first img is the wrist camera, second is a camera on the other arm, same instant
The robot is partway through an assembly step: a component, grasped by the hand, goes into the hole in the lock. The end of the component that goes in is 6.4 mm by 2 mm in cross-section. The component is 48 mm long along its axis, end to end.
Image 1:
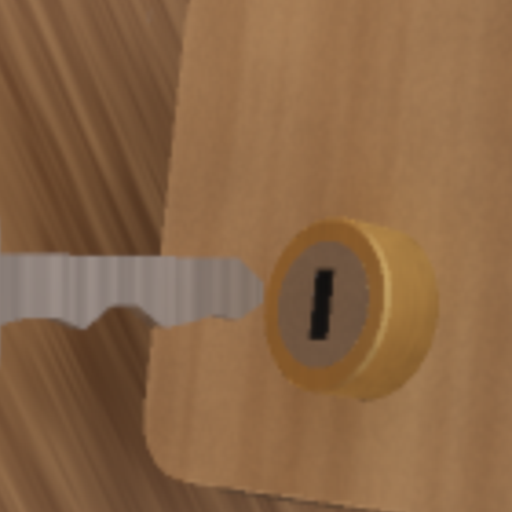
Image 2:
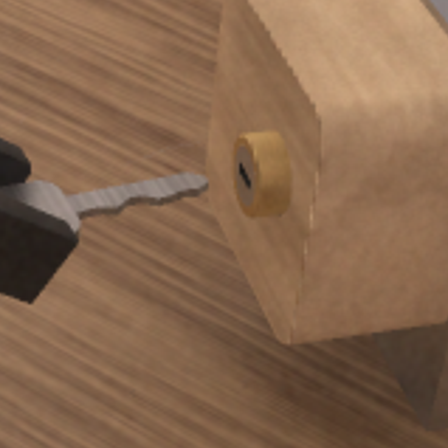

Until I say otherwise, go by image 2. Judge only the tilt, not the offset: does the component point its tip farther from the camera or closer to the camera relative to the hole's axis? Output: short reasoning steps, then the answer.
If it were straight, the component would be seen about 73° from end-on
It's seen about 67° from end-on
Its rear end leans 73 - 67 = 6° closer to the camera, so its tip points farther from the camera
Answer: farther
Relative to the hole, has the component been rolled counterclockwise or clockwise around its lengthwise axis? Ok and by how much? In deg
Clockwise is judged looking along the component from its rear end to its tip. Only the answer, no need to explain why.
0°
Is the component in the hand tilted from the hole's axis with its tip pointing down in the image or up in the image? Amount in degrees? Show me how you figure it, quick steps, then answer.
Tip at [206, 182]
30 mm back along its center line: [66, 210]
If it were straight, that would be at [60, 198]
The difference has a component of 12.7 px down in the image
At about 5.17 px/mm, that's 12.7 / 5.17 = 2.5 mm
Its rear end leans asin(2.5 / 30) = 5° that way, so its tip points up in the image
Answer: up, 5°
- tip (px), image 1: [255, 292]
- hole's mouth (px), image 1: [322, 304]
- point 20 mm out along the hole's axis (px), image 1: [161, 274]
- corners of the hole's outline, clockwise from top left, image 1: [316, 268], [334, 268], [327, 340], [309, 339]
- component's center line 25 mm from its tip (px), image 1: [34, 292]
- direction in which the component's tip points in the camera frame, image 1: [0.80, 0.00, 0.60]
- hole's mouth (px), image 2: [245, 176]
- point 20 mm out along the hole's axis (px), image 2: [149, 186]
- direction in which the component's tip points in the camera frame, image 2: [0.90, -0.22, 0.38]
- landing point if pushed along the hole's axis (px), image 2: [244, 178]
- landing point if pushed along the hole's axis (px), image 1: [317, 303]
